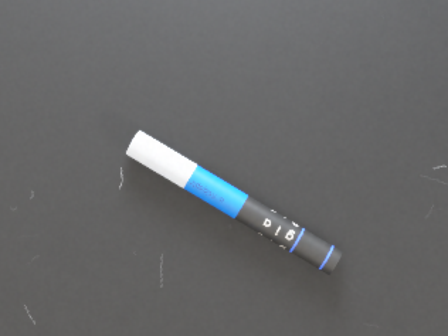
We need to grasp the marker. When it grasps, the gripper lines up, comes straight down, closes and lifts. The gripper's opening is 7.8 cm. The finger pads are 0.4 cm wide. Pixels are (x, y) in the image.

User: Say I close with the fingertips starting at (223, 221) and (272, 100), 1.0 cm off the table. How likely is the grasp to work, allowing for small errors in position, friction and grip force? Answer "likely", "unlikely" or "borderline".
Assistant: borderline
